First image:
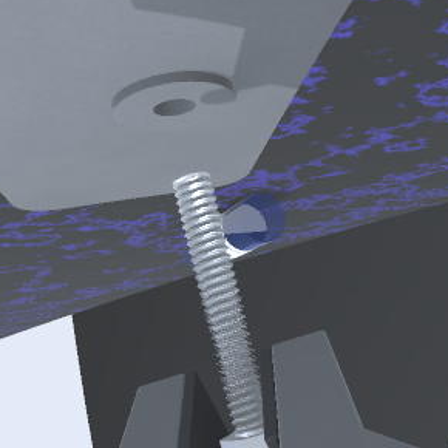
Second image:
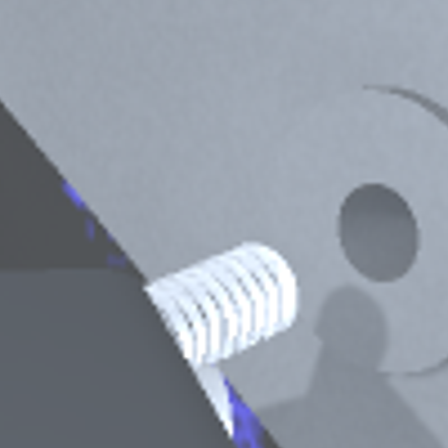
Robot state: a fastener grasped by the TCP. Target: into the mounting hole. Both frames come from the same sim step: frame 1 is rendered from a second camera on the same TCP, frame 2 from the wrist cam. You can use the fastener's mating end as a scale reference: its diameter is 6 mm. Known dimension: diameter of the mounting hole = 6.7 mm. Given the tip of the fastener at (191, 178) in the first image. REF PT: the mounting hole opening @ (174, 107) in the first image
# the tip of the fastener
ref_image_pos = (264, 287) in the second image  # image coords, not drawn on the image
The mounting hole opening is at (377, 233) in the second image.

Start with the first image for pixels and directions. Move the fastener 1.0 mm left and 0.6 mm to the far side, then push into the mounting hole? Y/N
No. Tilt the fastener's tail end 6 degrees left, pivoting on its tip. Then make that move, and guide it straight in.
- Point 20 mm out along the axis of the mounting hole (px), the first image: (191, 232)
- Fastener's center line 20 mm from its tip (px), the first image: (223, 308)
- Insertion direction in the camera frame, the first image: [-0.15, -0.99, -0.04]
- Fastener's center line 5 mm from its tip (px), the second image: (210, 311)
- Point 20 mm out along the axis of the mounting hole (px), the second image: (176, 295)
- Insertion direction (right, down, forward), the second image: [0.81, -0.22, 0.54]
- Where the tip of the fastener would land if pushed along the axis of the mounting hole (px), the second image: (377, 251)
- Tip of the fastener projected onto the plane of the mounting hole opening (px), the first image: (181, 105)

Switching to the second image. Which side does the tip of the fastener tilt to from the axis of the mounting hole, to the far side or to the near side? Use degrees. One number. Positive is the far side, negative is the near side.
-4

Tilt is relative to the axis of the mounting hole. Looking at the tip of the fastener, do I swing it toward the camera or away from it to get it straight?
Away
